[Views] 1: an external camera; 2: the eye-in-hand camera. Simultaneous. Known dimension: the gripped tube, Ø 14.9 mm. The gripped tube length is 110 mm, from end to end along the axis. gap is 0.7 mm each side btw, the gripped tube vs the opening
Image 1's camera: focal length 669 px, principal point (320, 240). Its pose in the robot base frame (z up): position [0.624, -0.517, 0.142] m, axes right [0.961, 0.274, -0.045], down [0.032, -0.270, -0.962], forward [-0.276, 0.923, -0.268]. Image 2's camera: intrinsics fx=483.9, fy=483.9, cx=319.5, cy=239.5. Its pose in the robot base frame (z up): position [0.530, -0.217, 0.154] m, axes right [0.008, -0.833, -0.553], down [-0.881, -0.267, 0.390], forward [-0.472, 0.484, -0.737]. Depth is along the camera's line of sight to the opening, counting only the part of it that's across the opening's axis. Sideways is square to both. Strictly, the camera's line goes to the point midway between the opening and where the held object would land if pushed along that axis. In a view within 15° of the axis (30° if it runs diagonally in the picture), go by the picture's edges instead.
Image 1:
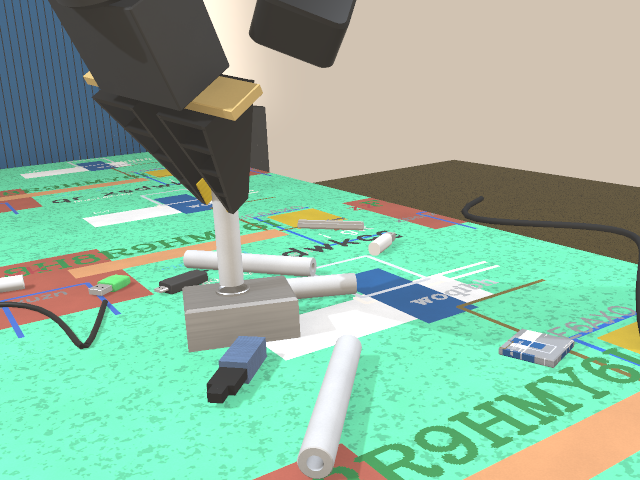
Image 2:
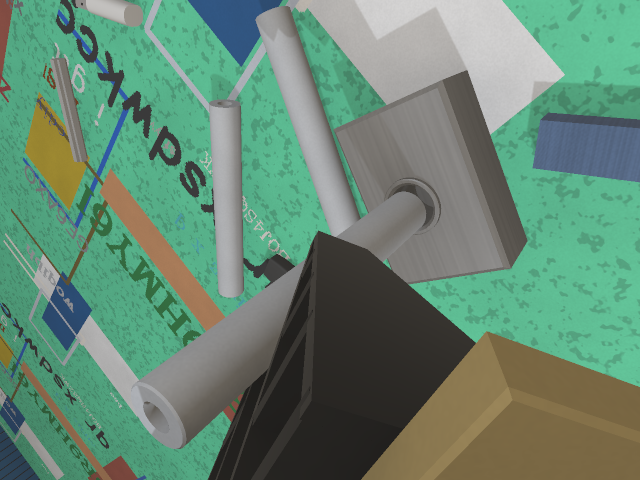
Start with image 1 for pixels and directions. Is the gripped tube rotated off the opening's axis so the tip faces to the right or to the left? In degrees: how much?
0°
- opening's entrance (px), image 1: (232, 287)
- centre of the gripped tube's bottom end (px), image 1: (231, 282)
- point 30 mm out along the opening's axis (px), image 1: (228, 241)
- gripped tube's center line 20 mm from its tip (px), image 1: (229, 251)
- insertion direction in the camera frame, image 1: [0.04, 0.96, 0.27]
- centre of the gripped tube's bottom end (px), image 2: (406, 211)
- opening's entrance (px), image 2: (410, 207)
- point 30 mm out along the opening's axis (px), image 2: (370, 240)
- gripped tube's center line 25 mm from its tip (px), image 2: (372, 239)
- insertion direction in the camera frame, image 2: [0.55, -0.39, 0.74]
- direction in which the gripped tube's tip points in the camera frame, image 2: [0.55, -0.39, 0.74]
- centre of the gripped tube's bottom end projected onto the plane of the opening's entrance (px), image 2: (410, 208)
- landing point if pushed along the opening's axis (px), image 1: (232, 287)
